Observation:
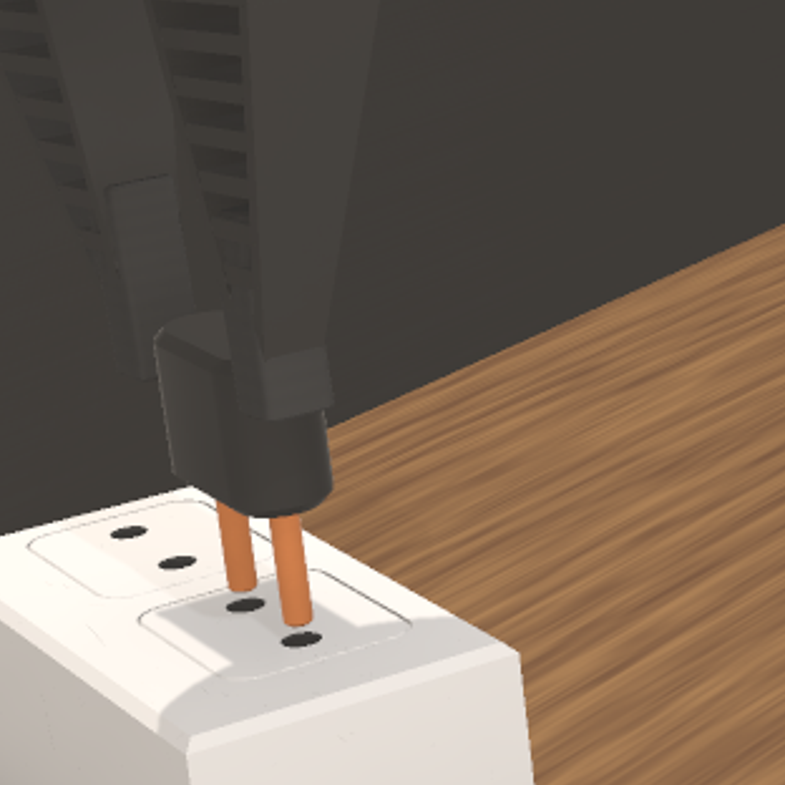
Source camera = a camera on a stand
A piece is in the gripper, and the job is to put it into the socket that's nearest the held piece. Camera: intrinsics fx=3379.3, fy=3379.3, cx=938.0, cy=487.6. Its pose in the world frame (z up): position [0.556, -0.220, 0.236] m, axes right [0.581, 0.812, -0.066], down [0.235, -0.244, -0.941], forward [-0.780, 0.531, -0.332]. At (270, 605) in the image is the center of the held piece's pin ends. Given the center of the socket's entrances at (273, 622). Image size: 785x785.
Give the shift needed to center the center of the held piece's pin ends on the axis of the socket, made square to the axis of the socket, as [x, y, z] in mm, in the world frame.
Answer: [0.0, 0.0, 0.0]
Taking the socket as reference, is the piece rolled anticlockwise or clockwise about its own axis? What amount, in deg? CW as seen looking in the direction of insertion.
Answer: 0°
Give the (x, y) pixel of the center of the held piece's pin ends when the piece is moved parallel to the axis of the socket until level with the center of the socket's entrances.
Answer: (273, 622)
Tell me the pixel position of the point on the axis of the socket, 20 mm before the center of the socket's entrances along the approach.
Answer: (255, 493)
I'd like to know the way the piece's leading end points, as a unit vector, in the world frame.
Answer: [0.00, 0.00, -1.00]
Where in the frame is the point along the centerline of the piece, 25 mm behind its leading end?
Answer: (247, 444)
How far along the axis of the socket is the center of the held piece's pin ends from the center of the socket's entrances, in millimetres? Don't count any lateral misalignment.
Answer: 2.6 mm
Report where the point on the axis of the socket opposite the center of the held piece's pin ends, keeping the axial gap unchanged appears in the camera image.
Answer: (270, 605)
